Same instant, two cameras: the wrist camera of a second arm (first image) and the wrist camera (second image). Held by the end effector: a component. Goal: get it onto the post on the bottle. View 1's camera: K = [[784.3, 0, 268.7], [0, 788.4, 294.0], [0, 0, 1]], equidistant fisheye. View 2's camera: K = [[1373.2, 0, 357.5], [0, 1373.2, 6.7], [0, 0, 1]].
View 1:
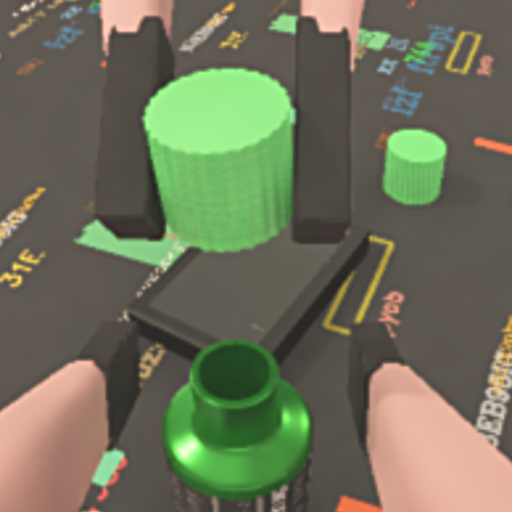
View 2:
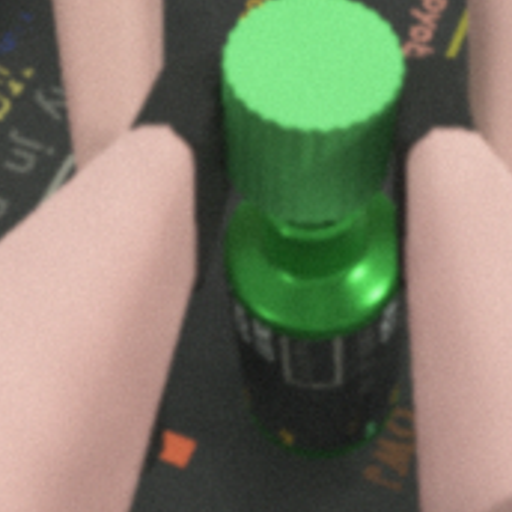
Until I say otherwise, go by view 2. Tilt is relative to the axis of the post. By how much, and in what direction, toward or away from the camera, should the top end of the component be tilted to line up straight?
4° toward the camera

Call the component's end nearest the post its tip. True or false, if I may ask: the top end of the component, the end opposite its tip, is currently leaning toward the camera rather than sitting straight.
False

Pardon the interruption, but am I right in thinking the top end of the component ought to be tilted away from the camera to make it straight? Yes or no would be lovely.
No

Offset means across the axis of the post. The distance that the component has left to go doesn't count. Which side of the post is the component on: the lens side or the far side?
the lens side

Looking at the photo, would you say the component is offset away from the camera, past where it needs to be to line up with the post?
No

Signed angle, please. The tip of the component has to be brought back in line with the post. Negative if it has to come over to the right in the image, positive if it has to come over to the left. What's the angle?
-4°

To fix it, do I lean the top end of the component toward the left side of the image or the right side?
Left side
